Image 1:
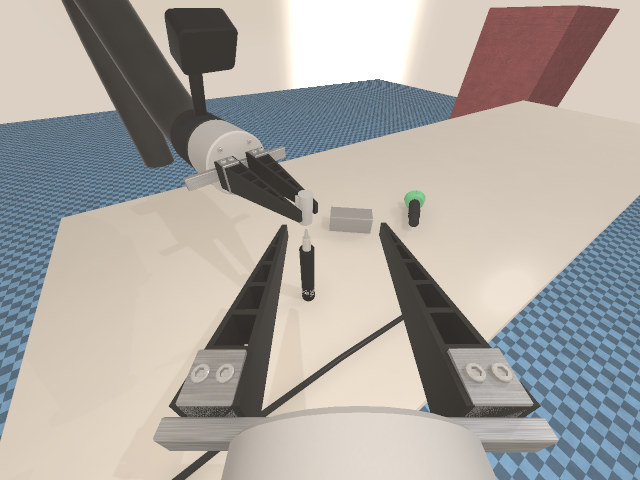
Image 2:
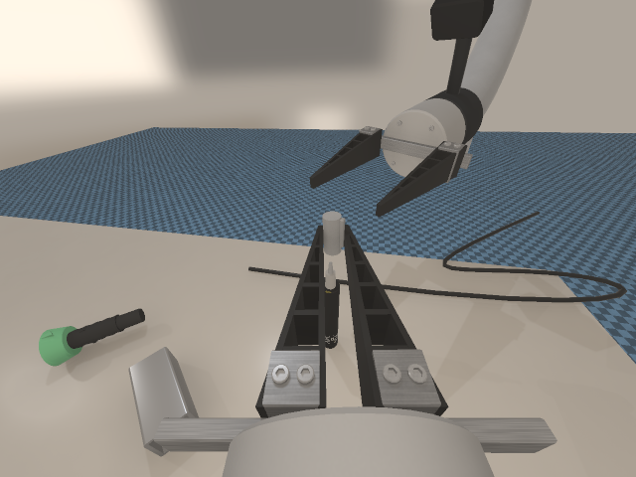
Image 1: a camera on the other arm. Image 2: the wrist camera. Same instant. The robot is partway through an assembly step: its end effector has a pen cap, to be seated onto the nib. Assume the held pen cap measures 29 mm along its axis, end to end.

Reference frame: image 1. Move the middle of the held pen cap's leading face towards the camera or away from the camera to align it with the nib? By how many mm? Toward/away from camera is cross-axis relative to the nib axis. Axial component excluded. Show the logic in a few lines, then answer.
Image 1: lower end at [305, 221], nib at [306, 229]
Image 2: lower end at [332, 250], nib at [330, 262]
Let g be the gap along the axis, d the offset away from image 1's camera, and s the offset to the right in image 1
s ≈ -0.6 mm
In image 1 it looks 7.5 mm out along the axis: 0.75 g + 0.66 d = 7.5
In image 2 it looks 9.0 mm out along the axis: 0.74 g - 0.54 d + 0.41 s = 9.0
Solving: g = 11.4 mm, d = -1.5 mm
Answer: Away, 1.5 mm
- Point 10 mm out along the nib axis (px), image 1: [305, 221]
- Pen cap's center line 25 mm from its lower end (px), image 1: [305, 198]
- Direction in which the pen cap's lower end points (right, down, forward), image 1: [-0.04, 0.73, 0.68]
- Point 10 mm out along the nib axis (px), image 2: [330, 252]
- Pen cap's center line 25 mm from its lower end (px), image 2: [332, 221]
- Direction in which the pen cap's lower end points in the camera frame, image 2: [0.05, 0.82, 0.58]
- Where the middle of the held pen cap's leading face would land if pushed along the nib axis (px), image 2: [332, 261]
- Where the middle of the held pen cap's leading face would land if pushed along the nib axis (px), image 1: [305, 231]
